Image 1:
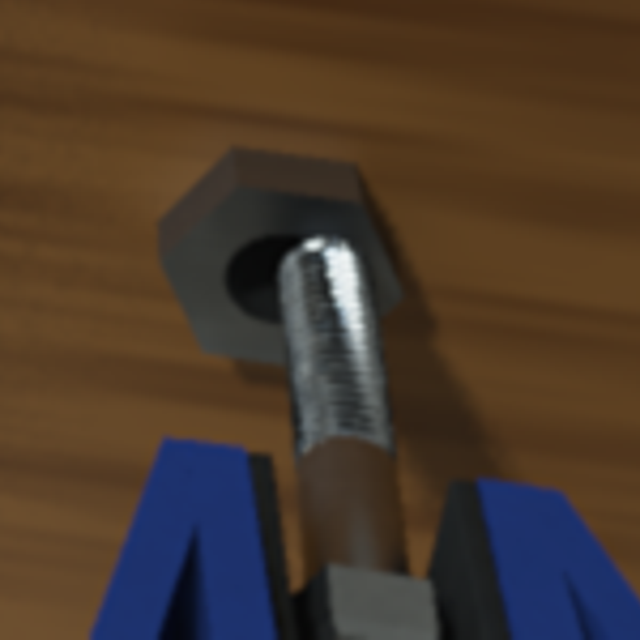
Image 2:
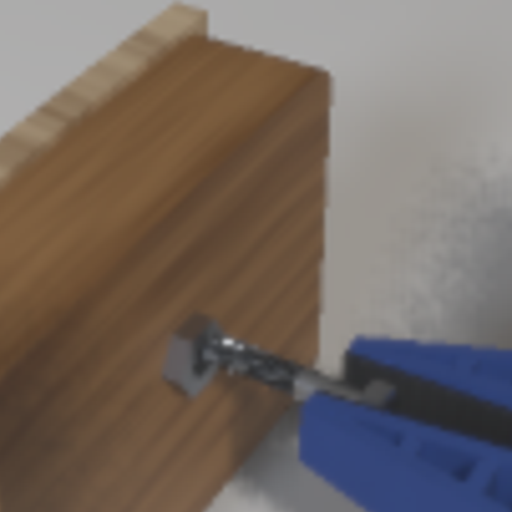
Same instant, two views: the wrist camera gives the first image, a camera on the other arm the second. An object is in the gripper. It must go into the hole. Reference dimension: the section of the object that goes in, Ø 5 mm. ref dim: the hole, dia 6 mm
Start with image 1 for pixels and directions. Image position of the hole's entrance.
(281, 279)
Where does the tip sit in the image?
(326, 275)
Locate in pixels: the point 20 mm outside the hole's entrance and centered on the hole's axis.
(313, 546)
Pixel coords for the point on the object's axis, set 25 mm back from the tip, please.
(361, 620)
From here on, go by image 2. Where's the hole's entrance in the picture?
(203, 359)
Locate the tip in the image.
(212, 346)
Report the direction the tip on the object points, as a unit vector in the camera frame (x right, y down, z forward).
[-0.88, -0.39, 0.28]
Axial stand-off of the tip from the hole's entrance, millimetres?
0.2 mm
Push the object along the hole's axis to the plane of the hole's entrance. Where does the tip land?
(211, 346)
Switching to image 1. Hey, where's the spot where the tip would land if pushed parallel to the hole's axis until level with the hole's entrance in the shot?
(326, 272)
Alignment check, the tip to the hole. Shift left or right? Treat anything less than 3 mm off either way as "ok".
ok
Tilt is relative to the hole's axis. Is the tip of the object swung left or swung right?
It's swung right.
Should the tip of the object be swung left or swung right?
It should be swung left.
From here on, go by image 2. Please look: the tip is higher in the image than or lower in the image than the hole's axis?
higher
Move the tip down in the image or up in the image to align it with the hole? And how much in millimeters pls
down, 2.2 mm
